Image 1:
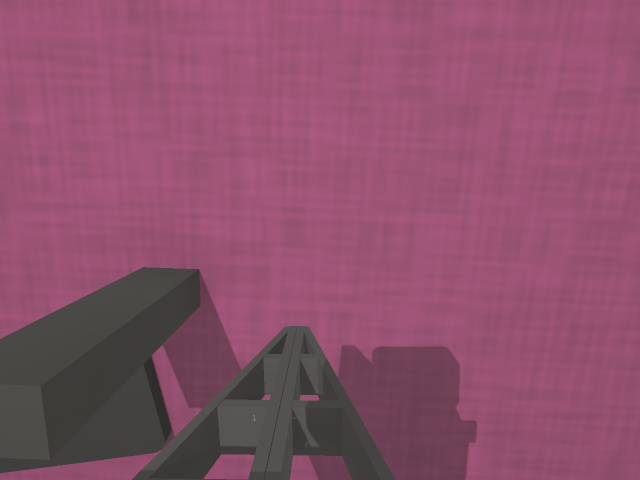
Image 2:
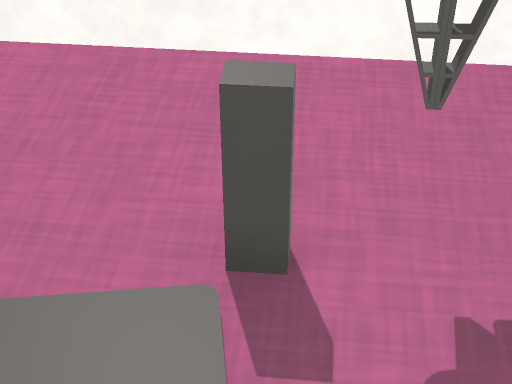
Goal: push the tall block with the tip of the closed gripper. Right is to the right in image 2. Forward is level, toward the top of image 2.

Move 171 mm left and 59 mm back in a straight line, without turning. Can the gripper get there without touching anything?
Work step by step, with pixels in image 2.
Path of the gripper's tip: [432, 104] to [51, 178]
Height above the table: 94 mm to 94 mm
After 63 mm, a finger hits the tall block at [292, 80].
Answer: No.
